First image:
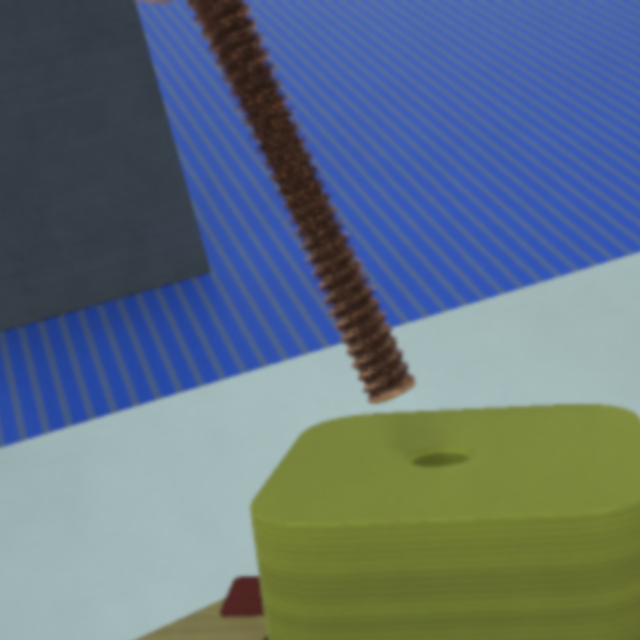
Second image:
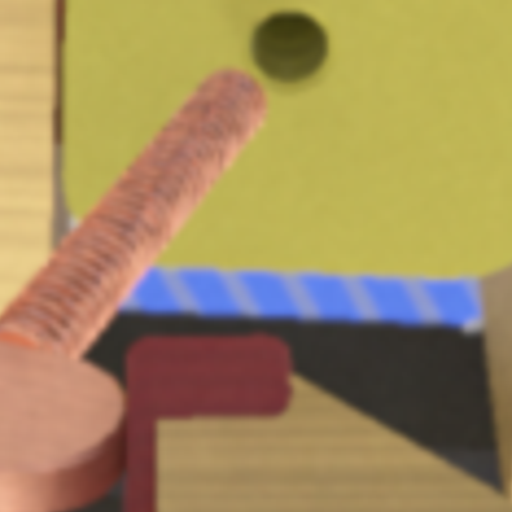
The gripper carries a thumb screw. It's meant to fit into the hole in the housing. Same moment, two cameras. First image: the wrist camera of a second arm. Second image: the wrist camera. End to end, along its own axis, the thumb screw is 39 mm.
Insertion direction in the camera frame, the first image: [0.06, 0.94, 0.35]
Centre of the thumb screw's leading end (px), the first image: x=393, y=393
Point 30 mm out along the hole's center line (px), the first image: x=405, y=26

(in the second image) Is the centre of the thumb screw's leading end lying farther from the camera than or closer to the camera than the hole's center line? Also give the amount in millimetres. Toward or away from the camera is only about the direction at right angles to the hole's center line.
Farther, 0.6 mm
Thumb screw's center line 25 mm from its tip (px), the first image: x=241, y=55
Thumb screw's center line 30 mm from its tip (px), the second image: x=13, y=366
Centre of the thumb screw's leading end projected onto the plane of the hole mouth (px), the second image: x=234, y=61
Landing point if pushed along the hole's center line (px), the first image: x=399, y=461
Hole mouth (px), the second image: x=289, y=49
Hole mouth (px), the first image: x=440, y=456
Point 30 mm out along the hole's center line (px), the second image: x=305, y=315
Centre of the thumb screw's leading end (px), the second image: x=234, y=99
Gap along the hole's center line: 5.2 mm
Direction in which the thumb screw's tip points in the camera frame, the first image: [0.38, 0.87, 0.32]

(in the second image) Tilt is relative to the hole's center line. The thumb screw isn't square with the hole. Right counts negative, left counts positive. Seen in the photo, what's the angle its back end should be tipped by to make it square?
-19°

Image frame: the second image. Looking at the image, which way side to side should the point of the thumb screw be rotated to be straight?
Left
